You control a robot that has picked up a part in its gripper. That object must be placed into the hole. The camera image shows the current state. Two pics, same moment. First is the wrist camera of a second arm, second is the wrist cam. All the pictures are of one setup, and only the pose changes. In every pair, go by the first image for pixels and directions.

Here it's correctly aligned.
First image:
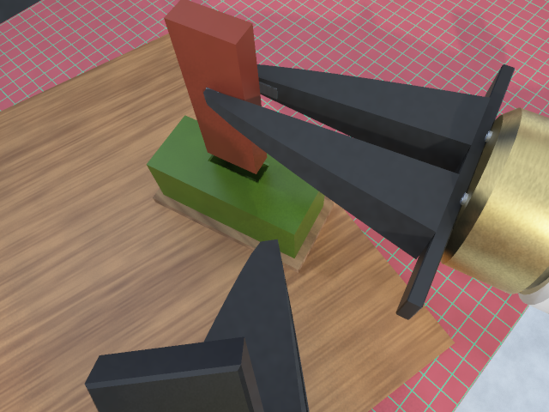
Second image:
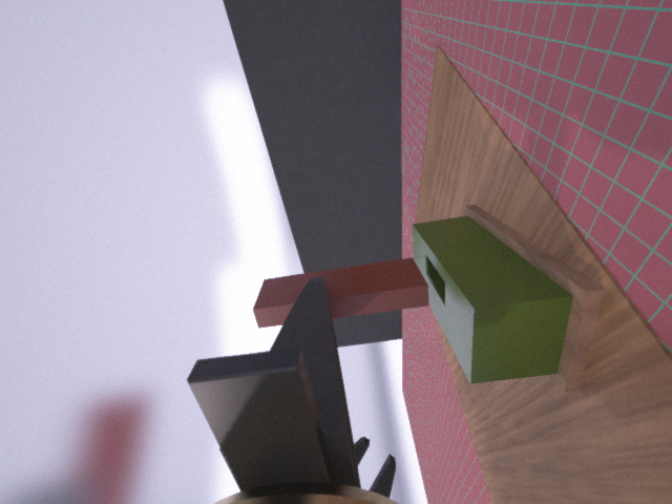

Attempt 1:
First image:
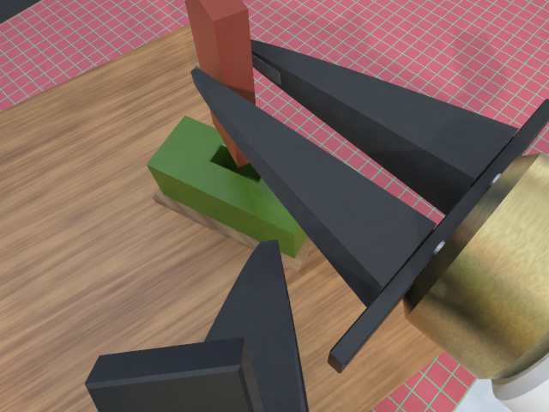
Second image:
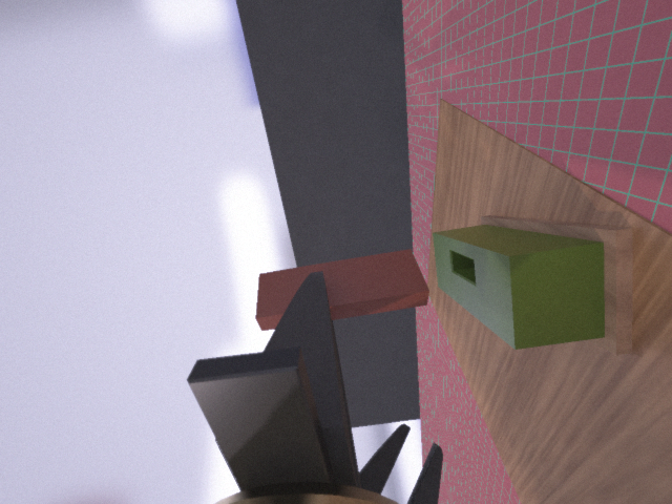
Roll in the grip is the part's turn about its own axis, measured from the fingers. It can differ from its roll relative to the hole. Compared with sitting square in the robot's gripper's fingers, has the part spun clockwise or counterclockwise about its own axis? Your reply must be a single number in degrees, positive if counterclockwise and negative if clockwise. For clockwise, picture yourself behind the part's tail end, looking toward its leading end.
-19

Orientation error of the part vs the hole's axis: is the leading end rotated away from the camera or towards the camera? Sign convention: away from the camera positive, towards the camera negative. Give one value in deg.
1

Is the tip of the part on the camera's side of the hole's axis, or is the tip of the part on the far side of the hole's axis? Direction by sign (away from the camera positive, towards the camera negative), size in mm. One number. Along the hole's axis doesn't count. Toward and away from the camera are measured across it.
-2.8

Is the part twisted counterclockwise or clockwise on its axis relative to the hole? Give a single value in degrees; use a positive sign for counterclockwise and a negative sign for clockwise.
-34

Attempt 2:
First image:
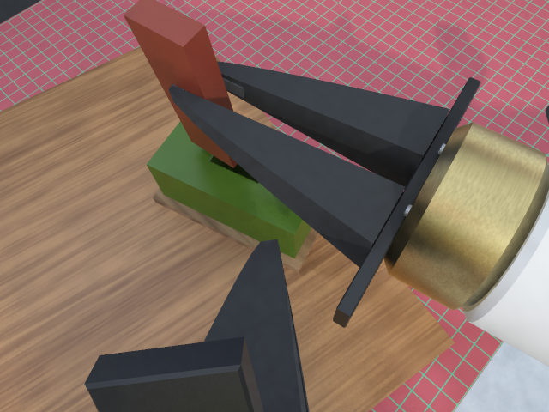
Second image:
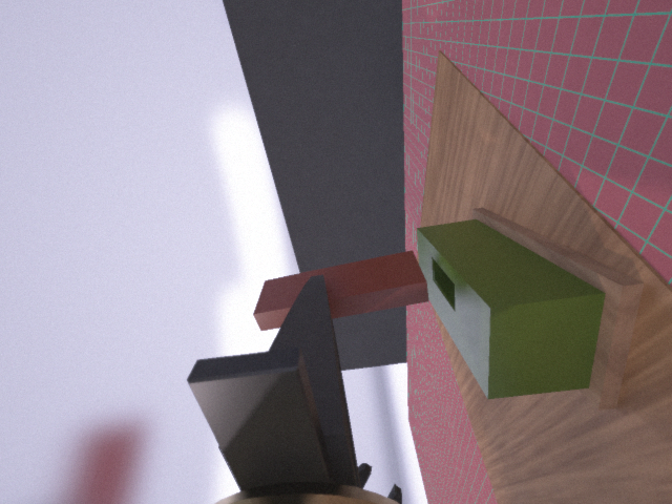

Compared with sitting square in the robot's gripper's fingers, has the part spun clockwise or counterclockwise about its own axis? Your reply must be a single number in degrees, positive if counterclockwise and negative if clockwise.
-4

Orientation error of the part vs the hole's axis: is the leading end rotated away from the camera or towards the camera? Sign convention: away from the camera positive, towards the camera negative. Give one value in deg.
2

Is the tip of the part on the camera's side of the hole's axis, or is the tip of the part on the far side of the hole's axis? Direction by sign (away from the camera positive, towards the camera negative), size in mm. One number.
9.3

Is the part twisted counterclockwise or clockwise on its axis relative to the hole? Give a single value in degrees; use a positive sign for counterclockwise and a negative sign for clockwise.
-9

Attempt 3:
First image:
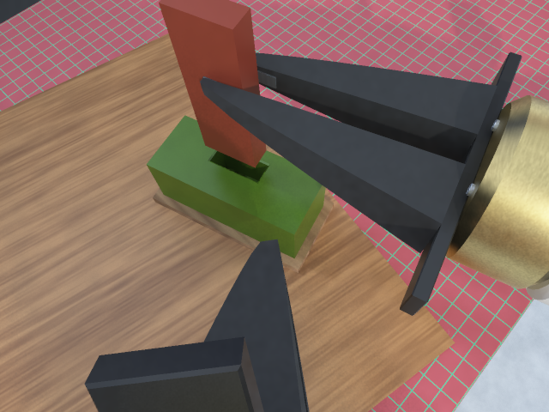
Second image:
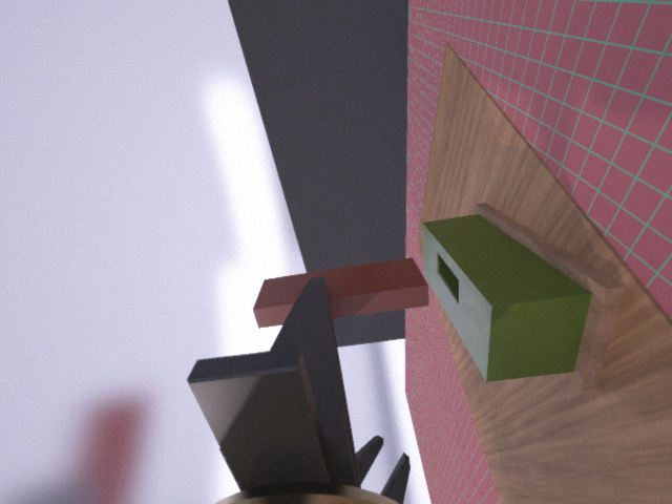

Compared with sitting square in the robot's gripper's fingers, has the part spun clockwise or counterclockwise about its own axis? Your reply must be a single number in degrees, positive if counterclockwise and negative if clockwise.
0

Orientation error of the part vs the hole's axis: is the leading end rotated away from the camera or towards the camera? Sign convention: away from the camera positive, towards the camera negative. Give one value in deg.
0

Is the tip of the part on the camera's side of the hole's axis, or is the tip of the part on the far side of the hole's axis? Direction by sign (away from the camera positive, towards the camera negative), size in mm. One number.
0.0

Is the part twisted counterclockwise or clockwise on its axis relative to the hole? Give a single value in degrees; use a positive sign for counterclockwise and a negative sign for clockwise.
0

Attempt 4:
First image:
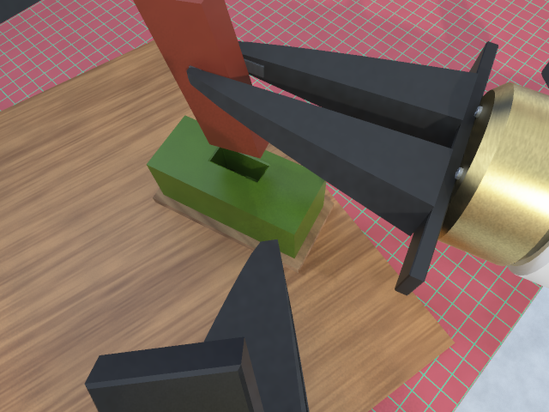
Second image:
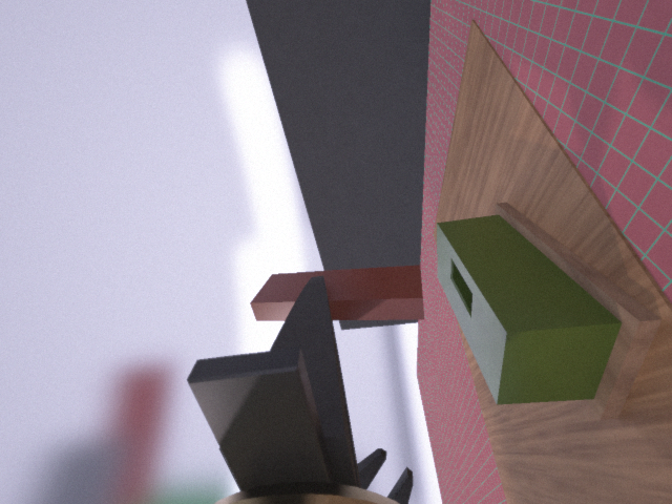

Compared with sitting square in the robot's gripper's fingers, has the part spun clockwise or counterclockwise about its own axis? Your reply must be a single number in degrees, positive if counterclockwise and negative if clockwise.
0

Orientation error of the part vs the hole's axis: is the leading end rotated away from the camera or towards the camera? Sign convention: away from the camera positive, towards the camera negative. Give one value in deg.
-5

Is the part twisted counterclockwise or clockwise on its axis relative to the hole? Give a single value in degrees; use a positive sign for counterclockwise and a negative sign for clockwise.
4
